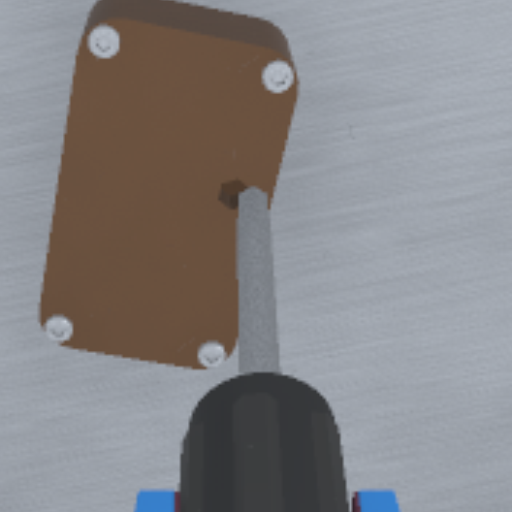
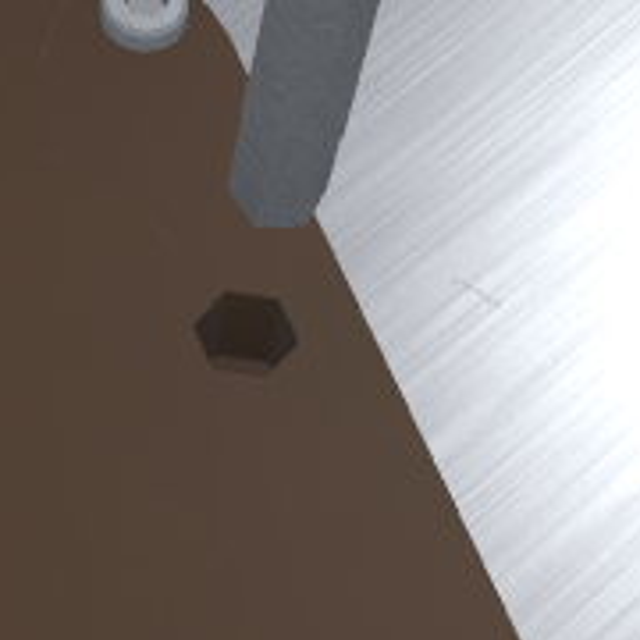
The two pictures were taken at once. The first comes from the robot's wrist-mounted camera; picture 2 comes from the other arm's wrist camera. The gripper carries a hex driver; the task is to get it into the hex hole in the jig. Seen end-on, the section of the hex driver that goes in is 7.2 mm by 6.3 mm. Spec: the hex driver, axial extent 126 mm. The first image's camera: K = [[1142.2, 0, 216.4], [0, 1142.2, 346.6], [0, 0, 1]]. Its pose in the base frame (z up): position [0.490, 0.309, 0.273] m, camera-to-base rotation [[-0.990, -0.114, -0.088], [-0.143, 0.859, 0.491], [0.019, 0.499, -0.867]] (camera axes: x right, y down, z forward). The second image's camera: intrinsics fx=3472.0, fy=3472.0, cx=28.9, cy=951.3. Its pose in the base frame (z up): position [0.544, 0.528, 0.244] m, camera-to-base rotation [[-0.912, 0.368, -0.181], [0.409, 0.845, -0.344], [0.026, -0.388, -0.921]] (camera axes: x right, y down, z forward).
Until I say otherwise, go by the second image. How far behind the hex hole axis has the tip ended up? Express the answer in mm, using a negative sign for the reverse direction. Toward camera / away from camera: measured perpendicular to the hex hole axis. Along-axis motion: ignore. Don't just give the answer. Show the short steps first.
The second image: tip at (276, 190), hex hole at (245, 333)
The first image: tip at (252, 200), hex hole at (234, 194)
Let g be the gap along the axis, d the offset away from the second image's camera, and s the offset to the right in the second image
s ≈ 0.6 mm
In the second image it looks 10.3 mm out along the axis: 0.55 g + 0.84 d = 10.3
In the first image it looks 1.6 mm out along the axis: 0.38 g - 0.64 d + 0.67 s = 1.6
Solving: g = 11.3 mm, d = 4.8 mm
=> 4.8
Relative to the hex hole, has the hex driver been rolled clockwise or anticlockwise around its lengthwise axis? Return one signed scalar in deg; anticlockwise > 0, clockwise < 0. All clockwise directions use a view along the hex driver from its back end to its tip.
12
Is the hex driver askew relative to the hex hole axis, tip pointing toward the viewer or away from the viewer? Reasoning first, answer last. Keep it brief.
If it were straight, the hex driver would be seen about 36° from end-on
It's seen about 31° from end-on
Its back end leans 36 - 31 = 5° toward the viewer, so its tip points away from the viewer
=> away
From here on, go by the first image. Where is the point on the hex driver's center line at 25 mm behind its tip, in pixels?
(255, 258)
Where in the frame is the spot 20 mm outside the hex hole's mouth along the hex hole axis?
(237, 229)
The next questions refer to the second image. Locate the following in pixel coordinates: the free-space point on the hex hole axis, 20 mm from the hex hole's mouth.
(270, 172)
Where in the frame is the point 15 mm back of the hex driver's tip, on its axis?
(303, 77)
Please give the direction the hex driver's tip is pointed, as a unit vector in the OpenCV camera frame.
[-0.05, 0.30, 0.95]
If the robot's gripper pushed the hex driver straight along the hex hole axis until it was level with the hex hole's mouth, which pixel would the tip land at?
(262, 279)
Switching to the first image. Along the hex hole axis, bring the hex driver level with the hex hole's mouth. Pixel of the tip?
(250, 181)
